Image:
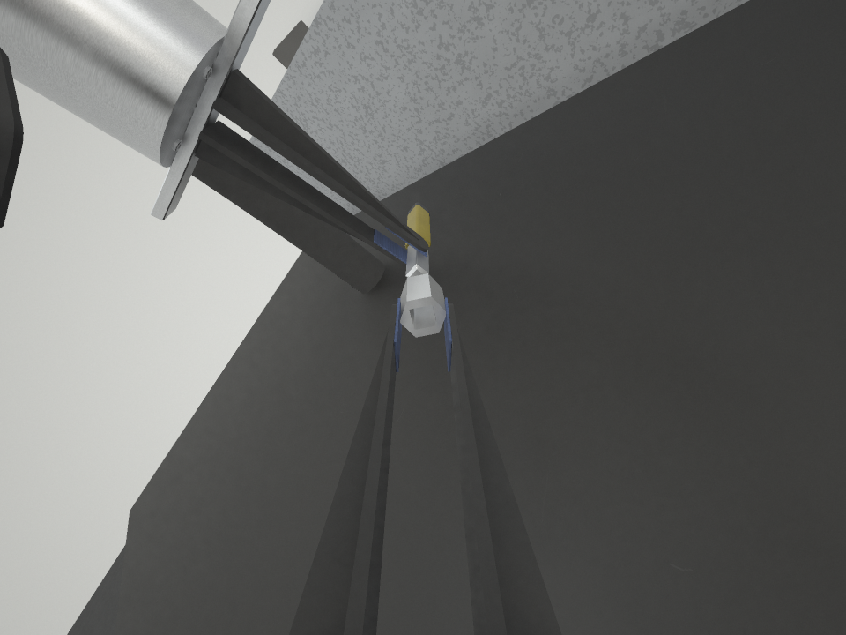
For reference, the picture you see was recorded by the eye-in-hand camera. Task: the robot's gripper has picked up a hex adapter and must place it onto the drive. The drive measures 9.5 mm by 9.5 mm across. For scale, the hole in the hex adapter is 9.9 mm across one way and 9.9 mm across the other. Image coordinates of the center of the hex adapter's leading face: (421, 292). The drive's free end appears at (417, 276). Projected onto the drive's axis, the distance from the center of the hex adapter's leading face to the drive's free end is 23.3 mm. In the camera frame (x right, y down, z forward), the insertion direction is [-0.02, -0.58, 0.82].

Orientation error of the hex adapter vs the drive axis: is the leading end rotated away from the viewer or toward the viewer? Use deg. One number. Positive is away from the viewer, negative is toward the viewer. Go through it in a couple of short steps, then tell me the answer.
Leading end at (421, 292)
20 mm back along its center line: (422, 311)
If it were straight, that would be at (421, 315)
The difference has a component of 4.7 px toward the viewer
At about 1.92 px/mm, that's 4.7 / 1.92 = 2.4 mm
Its rear end leans asin(2.4 / 20) = 7° that way, so its leading end points away from the viewer
Answer: 7
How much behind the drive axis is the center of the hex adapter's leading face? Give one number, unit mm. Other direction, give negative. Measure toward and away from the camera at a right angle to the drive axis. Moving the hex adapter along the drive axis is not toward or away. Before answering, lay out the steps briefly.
Leading end at (421, 292), drive at (417, 276)
Gap along the axis ≈ 23.3 mm
Pushed straight on, it lands at (421, 269)
Its miss has a component of 7.0 px toward the viewer
Scale that way ≈ 1.67 px/mm
Offset = 7.0 / 1.67 = 4.2 mm
Answer: -4.2
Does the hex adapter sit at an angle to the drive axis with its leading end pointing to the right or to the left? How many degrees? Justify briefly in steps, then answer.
Leading end at (421, 292)
20 mm back along its center line: (422, 311)
If it were straight, that would be at (421, 315)
The difference has a component of 1.4 px to the right
At about 2.32 px/mm, that's 1.4 / 2.32 = 0.6 mm
Its rear end leans asin(0.6 / 20) = 2° that way, so its leading end points to the left
Answer: 2° left
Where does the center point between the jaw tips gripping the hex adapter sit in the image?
(422, 312)
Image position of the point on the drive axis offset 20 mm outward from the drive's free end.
(417, 296)
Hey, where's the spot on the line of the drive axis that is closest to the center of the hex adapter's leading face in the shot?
(417, 299)
